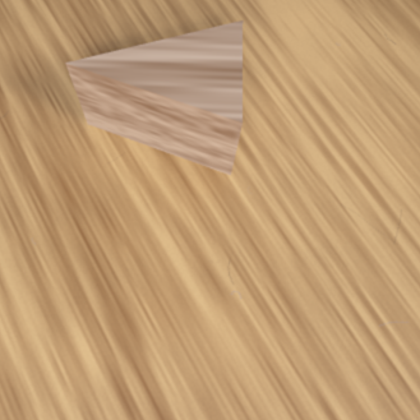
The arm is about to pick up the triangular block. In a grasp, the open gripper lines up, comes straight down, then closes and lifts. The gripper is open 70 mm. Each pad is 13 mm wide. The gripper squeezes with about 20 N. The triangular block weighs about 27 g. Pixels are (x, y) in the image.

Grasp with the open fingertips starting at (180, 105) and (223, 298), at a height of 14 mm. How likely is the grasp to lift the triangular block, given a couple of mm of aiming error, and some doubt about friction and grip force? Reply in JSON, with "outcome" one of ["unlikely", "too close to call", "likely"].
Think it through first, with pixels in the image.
Way in: a finger hits the triangular block at (163, 59).
Answer: {"outcome": "unlikely"}
